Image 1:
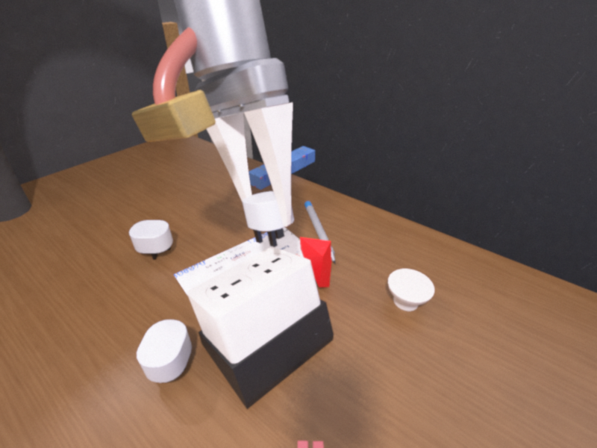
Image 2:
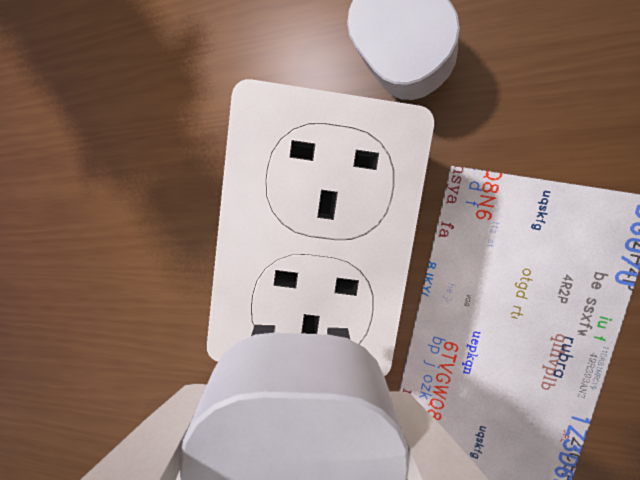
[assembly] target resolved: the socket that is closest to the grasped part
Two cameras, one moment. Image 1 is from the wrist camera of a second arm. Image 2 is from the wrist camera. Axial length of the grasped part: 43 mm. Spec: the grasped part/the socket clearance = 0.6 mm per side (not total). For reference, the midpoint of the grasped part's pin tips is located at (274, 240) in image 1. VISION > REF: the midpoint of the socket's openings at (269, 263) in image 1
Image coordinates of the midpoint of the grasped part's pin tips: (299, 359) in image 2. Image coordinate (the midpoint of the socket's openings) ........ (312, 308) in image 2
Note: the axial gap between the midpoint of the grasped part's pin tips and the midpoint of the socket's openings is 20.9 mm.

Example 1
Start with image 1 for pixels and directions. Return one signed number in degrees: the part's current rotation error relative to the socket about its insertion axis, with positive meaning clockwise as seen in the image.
-5
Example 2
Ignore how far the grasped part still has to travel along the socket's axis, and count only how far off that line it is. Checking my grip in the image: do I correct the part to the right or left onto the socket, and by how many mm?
Left, 10.2 mm
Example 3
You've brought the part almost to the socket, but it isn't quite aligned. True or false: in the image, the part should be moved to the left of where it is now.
True
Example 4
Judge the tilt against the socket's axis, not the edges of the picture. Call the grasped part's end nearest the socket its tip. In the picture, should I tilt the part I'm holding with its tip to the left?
No
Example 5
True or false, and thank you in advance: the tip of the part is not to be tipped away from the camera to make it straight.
False
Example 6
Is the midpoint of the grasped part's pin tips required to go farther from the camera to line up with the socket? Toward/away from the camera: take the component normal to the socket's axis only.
no
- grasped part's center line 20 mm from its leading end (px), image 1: (270, 220)
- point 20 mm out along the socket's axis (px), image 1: (264, 245)
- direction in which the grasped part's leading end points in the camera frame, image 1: [0.17, 0.94, 0.31]
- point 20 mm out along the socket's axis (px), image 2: (314, 329)
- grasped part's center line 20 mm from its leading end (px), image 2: (298, 400)
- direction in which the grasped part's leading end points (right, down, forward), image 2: [-0.03, -0.22, 0.97]
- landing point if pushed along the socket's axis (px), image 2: (300, 332)
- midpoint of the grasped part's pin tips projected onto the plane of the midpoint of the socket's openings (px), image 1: (279, 259)
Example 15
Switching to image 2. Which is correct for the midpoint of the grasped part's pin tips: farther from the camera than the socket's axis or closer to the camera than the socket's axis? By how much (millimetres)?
9.2 mm farther
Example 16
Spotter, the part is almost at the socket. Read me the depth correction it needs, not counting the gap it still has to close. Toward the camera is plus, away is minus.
+9.2 mm
